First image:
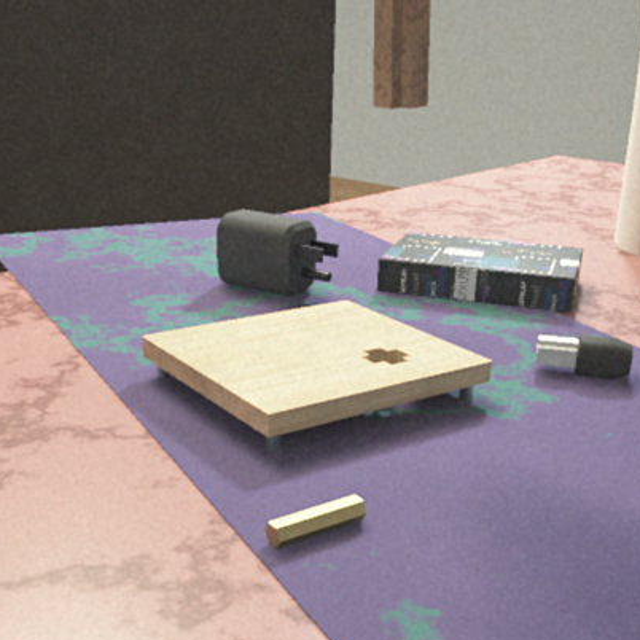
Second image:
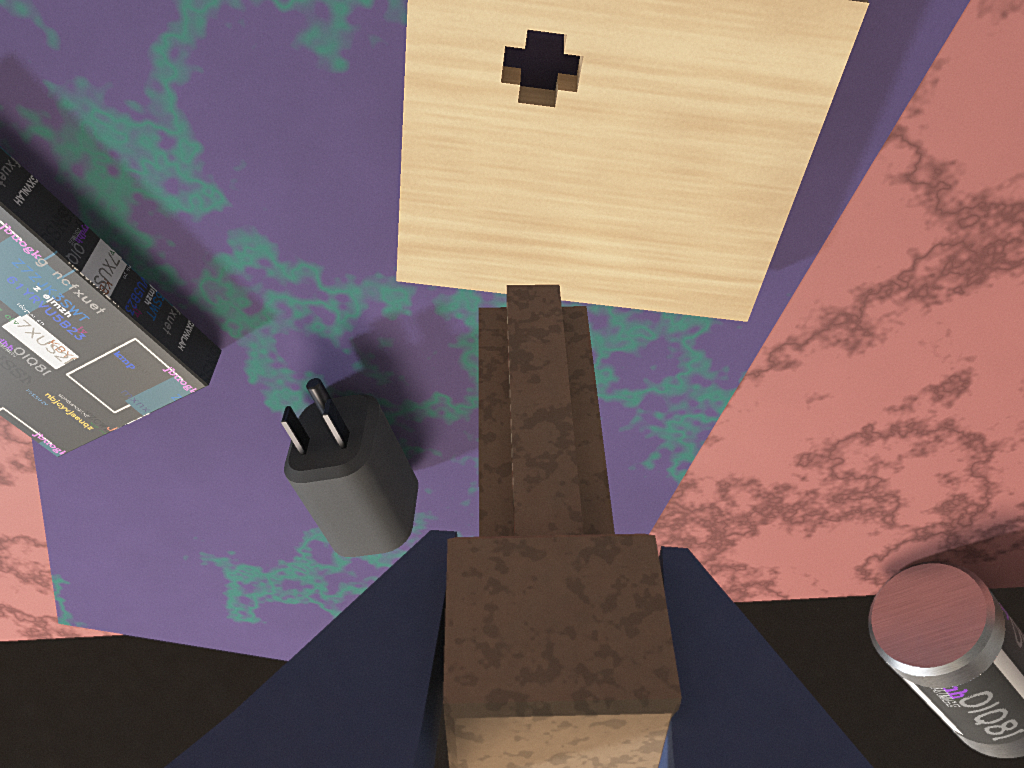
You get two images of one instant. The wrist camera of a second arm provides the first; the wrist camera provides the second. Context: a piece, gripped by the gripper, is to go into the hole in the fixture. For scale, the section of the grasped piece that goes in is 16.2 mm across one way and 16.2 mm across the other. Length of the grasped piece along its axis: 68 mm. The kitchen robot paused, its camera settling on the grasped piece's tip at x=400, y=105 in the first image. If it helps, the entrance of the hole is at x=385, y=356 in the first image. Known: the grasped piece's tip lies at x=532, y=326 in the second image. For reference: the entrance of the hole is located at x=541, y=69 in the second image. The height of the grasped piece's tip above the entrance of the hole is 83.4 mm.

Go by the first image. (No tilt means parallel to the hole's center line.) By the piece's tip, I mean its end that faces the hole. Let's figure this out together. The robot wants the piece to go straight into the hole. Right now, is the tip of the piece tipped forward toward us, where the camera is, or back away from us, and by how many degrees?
Back away from us, 3 degrees.
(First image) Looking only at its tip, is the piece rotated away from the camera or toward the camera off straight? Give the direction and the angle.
Away from the camera, 3°
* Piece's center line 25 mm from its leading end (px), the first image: x=401, y=18
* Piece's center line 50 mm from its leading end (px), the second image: x=549, y=612
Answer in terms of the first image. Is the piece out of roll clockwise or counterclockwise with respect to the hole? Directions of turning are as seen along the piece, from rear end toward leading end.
Counterclockwise
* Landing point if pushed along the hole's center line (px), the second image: x=541, y=70
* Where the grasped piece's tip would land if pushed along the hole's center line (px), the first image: x=385, y=355
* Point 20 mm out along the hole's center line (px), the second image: x=539, y=116
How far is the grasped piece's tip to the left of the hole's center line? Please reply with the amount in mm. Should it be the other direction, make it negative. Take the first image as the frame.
+0.1
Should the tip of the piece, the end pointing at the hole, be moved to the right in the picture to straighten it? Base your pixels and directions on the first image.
No
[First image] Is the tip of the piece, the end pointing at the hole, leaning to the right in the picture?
Yes
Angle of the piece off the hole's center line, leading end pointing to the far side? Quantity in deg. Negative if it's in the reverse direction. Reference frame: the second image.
0
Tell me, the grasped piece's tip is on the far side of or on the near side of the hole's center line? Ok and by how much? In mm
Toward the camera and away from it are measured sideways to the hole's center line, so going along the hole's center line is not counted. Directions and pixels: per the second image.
Far side, 0.2 mm
